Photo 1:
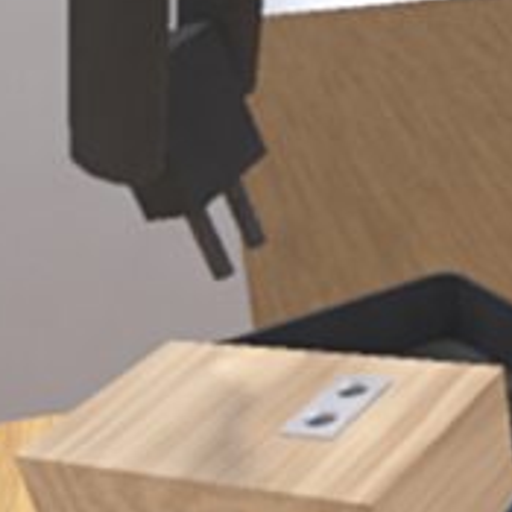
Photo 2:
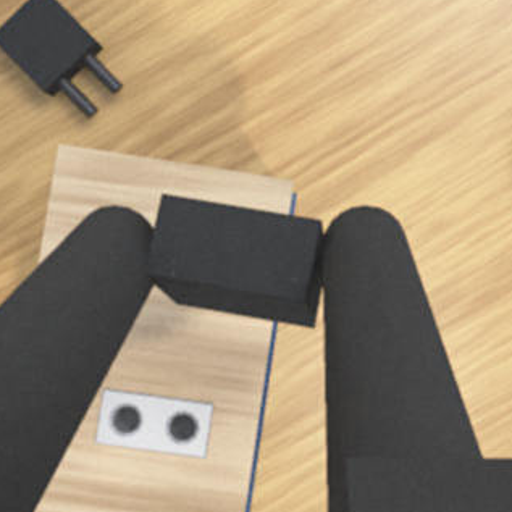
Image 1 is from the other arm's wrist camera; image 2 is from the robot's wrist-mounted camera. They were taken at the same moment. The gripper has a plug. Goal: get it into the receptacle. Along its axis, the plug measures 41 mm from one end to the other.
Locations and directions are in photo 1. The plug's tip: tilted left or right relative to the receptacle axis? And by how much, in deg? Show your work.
Tip at (240, 259)
30 mm back along its center line: (174, 112)
If it were straight, that would be at (203, 102)
The difference has a component of 30.2 px left
At about 5.41 px/mm, that's 30.2 / 5.41 = 5.6 mm
Its tail end leans asin(5.6 / 30) = 11° that way, so its tip points right
Answer: Right, 11 degrees

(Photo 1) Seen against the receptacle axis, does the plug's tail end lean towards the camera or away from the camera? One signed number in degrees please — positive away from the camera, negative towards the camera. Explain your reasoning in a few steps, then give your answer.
If it were straight, the plug would be seen about 72° from end-on
It's seen about 71° from end-on
Its tail end leans 72 - 71 = 1° towards the camera, so its tip points away from the camera
Answer: -1

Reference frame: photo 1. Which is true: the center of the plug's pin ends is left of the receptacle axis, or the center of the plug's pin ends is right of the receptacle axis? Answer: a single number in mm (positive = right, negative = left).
-11.9

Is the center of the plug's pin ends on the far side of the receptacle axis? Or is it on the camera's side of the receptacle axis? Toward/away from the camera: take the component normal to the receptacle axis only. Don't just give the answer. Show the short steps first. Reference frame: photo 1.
Tip at (240, 259), receptacle at (336, 403)
Gap along the axis ≈ 19.6 mm
Pushed straight in, it lands at (262, 350)
Its miss has a component of 66.9 px away from the camera
Scale that way ≈ 2.05 px/mm
Offset = 66.9 / 2.05 = 32.6 mm
Answer: Far side

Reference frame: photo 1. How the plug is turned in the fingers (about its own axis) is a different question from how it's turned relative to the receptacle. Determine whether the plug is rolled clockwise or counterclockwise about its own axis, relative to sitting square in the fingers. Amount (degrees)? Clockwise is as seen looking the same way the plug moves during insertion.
Clockwise, 11 degrees

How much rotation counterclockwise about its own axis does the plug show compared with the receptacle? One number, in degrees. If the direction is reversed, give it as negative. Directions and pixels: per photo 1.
-2

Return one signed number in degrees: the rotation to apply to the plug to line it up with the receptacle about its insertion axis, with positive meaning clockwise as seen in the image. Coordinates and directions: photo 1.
-2

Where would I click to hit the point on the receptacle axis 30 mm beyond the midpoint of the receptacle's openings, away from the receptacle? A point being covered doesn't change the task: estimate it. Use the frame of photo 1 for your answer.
(303, 248)

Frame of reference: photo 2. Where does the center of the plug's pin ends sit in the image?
(262, 297)

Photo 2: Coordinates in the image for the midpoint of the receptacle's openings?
(154, 423)

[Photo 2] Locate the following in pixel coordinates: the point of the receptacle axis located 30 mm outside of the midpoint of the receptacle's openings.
(135, 441)

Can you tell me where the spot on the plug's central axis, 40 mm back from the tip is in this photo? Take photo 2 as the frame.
(233, 248)

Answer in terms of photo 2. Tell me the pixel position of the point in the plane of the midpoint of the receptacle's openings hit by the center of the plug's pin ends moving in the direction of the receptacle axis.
(261, 300)
